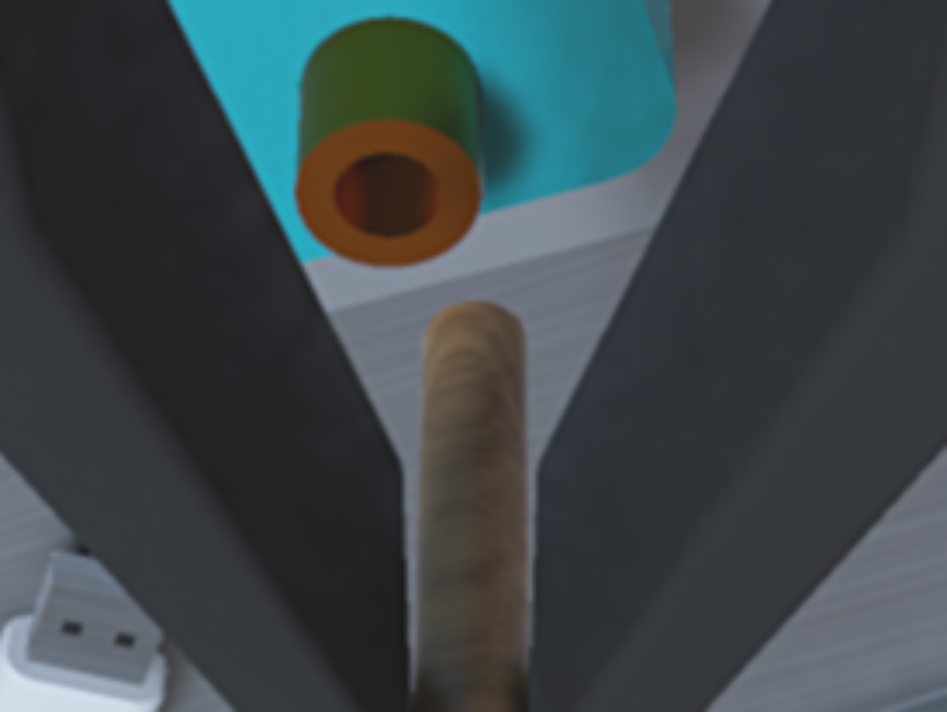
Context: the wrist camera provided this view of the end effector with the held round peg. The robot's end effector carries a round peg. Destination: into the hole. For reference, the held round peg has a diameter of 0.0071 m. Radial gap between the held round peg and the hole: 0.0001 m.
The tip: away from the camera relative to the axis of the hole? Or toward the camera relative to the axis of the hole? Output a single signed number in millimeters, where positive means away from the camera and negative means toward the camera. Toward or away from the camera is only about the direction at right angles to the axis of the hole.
5.6

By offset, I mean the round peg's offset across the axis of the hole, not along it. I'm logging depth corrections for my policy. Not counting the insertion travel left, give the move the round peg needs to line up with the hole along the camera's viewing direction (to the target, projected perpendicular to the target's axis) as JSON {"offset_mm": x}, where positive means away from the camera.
{"offset_mm": -5.6}

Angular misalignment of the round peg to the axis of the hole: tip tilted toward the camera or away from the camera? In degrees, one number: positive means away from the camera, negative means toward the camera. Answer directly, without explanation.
3

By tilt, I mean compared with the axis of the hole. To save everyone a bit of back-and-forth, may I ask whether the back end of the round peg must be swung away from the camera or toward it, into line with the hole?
Away
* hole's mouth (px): [387, 195]
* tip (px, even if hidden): [474, 334]
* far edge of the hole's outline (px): [387, 237]
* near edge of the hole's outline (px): [387, 152]
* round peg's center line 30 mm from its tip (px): [471, 645]
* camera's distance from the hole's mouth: 21.6 cm
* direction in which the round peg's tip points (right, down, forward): [0.01, -0.73, 0.69]

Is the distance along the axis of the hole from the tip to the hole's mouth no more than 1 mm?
no
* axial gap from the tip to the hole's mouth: 7.5 mm
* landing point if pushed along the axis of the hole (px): [474, 261]
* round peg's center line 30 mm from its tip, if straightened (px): [475, 661]
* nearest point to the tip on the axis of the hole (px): [385, 268]
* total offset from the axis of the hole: 8.2 mm
